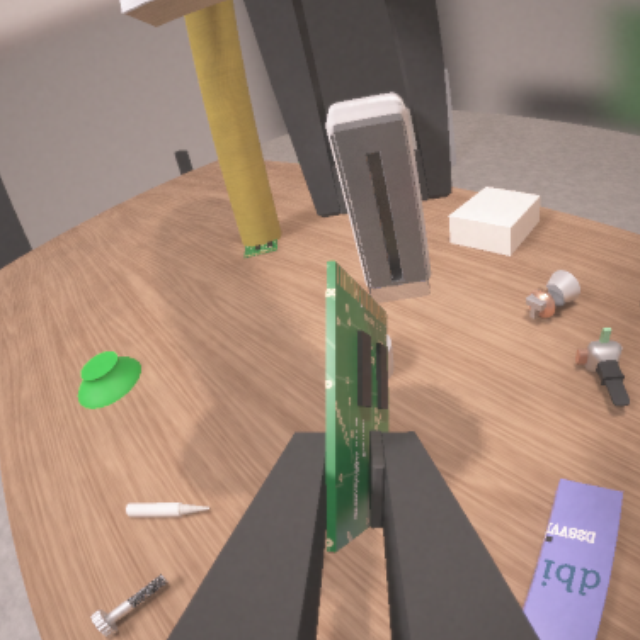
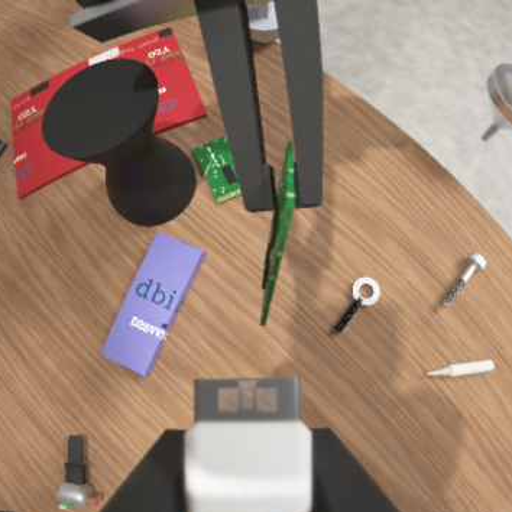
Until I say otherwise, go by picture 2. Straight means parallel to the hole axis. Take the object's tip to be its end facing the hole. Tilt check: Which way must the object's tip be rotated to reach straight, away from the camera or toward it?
The tip must be rotated 33° away from the camera.

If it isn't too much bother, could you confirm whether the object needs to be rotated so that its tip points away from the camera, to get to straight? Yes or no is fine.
Yes

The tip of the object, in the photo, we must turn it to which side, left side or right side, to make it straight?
right

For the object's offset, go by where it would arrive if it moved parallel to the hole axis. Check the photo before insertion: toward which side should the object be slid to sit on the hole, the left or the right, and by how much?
The left, 6.9 mm
